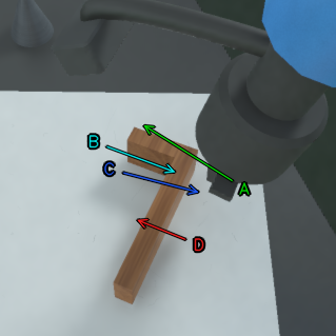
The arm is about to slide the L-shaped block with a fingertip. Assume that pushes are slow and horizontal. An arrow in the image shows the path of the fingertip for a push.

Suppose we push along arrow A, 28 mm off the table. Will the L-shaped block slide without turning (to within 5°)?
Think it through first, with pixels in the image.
The push goes from (232, 180) to (144, 126).
In the image, it goes mostly left.
The center of mass is at (156, 203). Projected to the push's height, it's at (157, 197).
The push's line passes above the center of mass.
Pushing left, above the center of mass, turns it counterclockwise.
Answer: No.
